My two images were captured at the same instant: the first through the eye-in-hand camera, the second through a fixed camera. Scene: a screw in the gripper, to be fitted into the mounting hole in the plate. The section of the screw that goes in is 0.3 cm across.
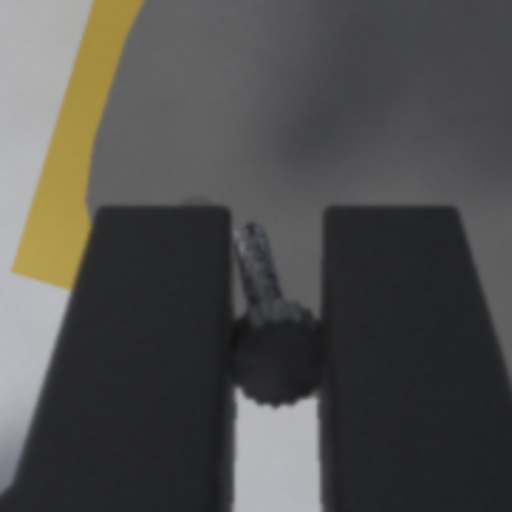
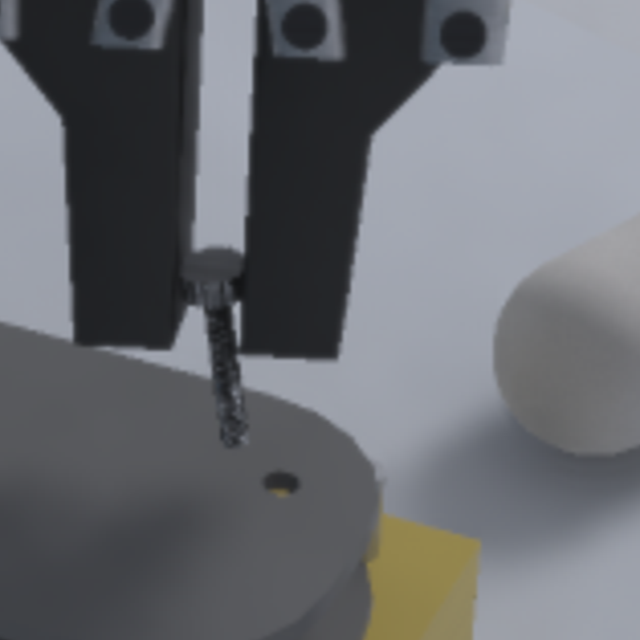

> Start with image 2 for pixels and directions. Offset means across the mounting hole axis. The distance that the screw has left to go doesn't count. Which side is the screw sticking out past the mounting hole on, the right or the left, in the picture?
left
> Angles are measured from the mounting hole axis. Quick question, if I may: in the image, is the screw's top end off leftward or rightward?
It is off 8° leftward.
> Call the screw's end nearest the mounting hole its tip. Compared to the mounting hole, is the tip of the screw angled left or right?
Right.
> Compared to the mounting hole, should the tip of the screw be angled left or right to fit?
Left.
